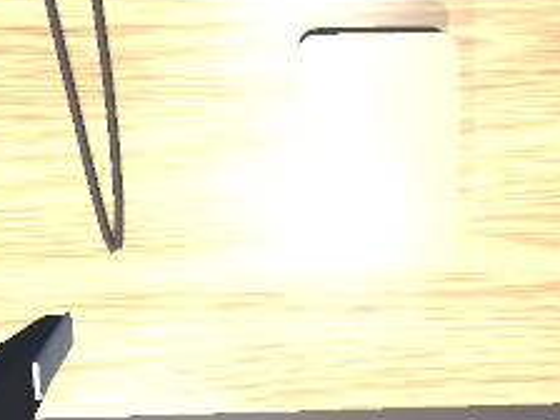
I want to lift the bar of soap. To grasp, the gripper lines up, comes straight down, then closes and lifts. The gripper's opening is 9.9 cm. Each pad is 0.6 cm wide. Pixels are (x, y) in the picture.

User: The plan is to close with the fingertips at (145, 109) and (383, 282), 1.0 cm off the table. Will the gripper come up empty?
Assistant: Yes.
